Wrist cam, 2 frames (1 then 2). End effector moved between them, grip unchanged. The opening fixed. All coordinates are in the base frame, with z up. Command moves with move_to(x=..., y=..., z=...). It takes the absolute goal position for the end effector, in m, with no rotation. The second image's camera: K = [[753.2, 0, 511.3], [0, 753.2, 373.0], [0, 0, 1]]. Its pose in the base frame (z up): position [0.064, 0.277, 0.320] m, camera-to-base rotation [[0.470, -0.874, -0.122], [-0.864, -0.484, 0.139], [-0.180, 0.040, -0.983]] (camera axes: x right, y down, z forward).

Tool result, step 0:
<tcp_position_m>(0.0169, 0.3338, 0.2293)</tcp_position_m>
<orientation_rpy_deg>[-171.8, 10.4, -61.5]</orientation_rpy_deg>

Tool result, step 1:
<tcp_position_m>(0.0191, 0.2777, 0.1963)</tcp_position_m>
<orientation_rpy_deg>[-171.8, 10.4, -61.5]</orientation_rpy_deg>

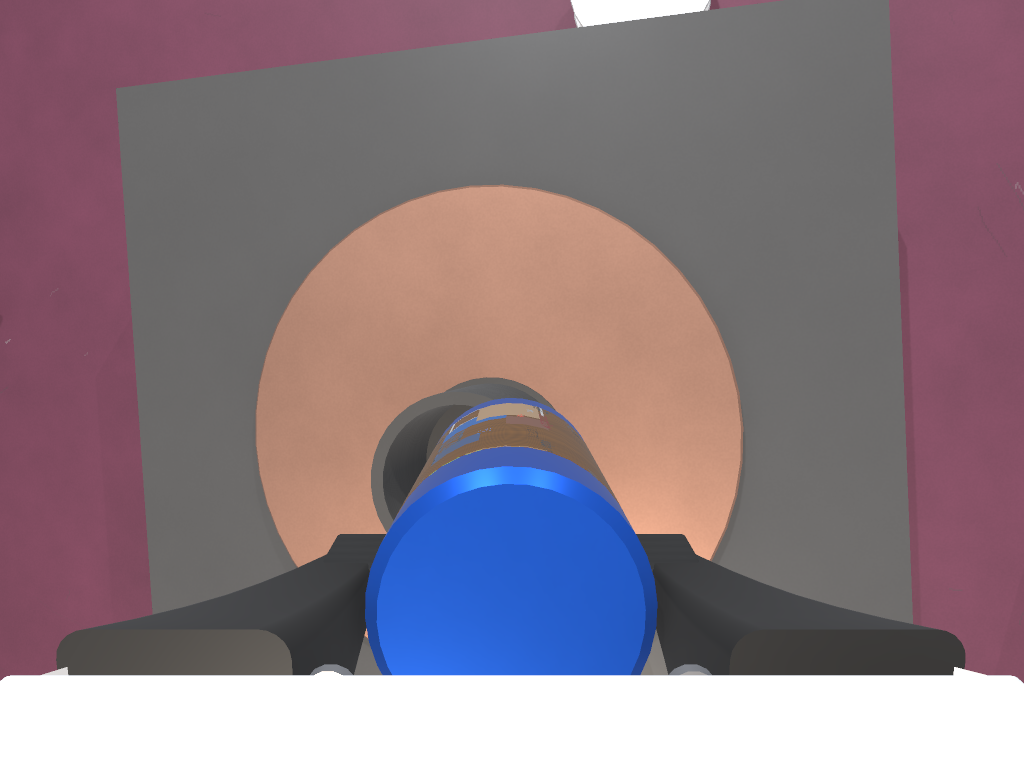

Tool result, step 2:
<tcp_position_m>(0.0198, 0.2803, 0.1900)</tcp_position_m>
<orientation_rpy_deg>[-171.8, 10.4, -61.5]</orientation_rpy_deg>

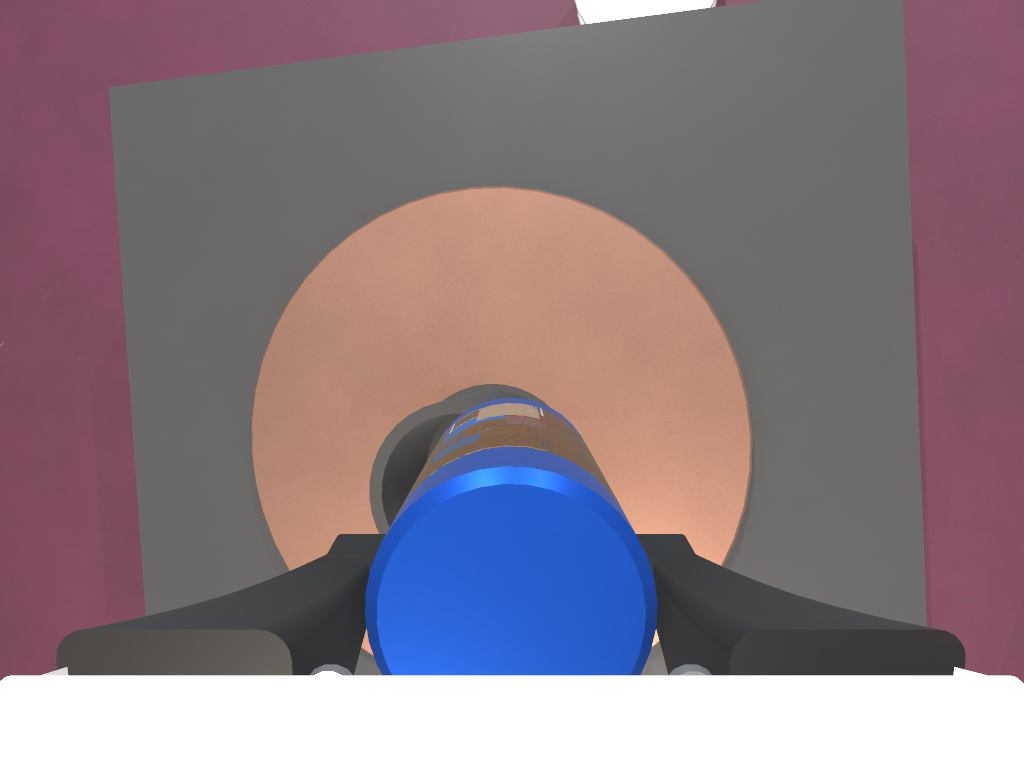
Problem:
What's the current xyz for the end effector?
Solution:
(0.0198, 0.2803, 0.1900)
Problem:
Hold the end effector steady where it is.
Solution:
move_to(x=0.0198, y=0.2803, z=0.1900)
